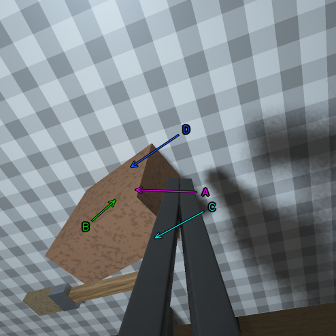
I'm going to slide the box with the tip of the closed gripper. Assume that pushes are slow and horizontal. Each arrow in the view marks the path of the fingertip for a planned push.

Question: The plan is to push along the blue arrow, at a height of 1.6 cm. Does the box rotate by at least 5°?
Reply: Yes.
